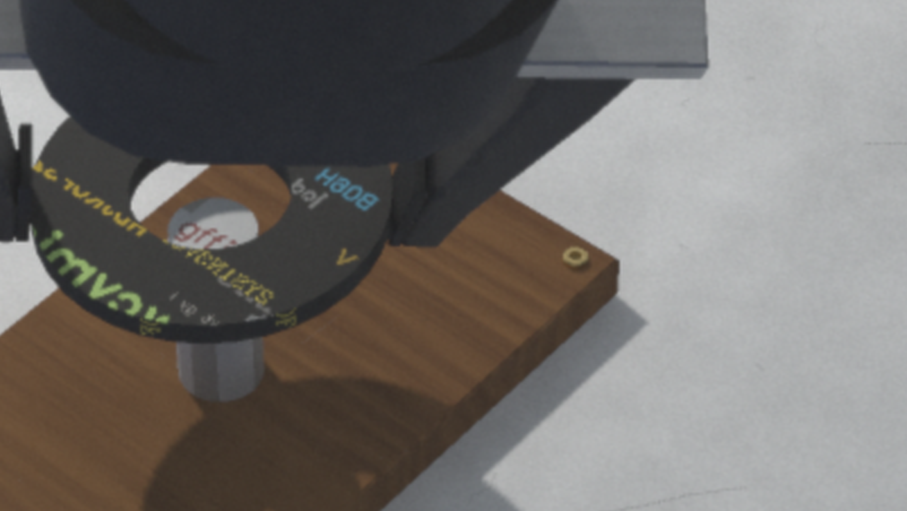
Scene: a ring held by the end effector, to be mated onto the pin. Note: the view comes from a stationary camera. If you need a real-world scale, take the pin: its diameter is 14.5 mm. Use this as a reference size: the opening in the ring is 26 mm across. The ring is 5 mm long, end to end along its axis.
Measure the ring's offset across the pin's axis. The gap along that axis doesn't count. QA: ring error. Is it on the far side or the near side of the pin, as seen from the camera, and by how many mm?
Near side, 1.0 mm

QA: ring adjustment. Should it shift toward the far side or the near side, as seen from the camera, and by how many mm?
Far side, 1.0 mm
